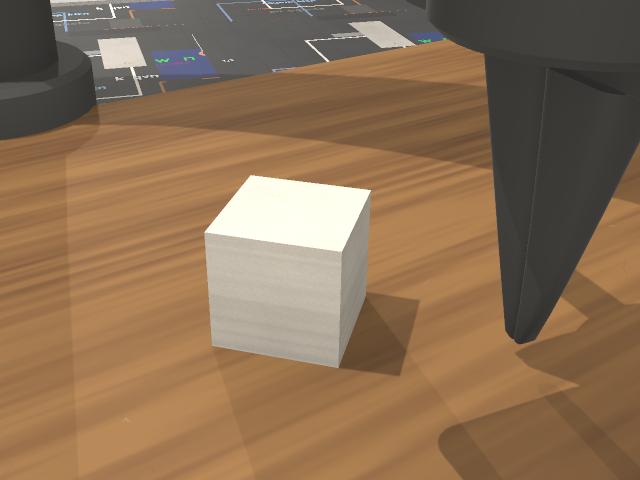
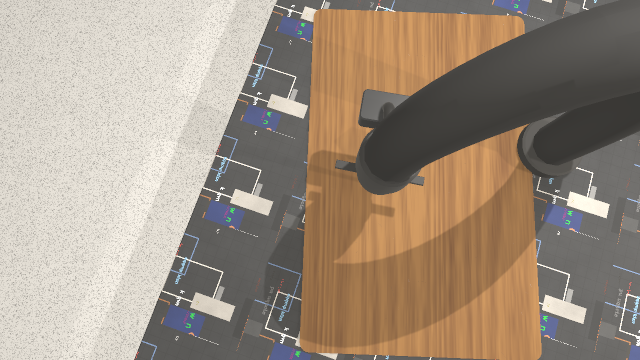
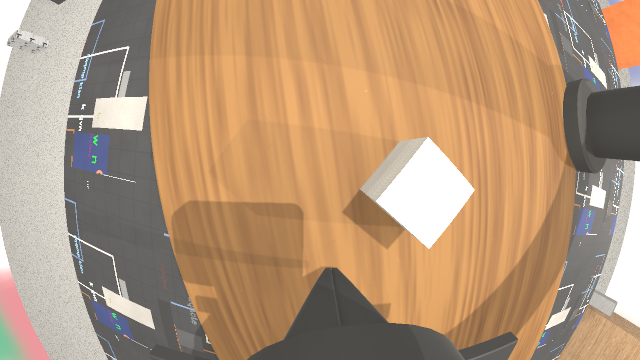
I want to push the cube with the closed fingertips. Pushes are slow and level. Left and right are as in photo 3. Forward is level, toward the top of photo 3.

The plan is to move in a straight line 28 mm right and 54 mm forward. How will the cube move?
It slides, and turns clockwise by about 30° (seen from above).
